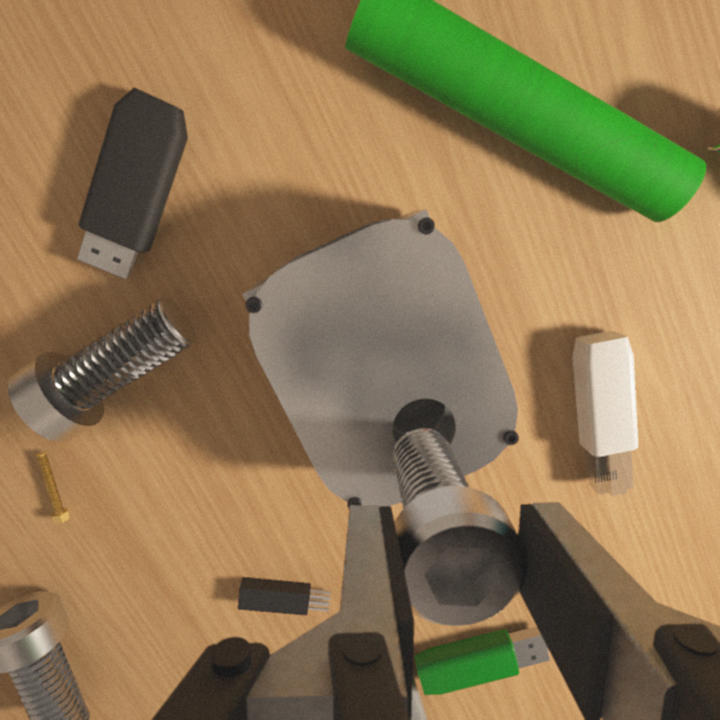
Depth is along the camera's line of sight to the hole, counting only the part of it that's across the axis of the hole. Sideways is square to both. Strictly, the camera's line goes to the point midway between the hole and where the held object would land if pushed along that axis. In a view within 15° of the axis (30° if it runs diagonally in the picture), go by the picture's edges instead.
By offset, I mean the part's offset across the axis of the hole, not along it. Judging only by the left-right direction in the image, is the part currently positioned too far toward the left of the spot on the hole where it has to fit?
Yes

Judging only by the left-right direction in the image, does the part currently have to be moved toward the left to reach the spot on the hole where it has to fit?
No

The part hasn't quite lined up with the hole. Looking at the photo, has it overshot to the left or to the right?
It has overshot to the left.

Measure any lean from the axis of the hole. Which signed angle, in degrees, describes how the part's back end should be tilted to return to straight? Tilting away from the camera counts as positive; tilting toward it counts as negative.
-2°

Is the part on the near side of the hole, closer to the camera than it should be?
No
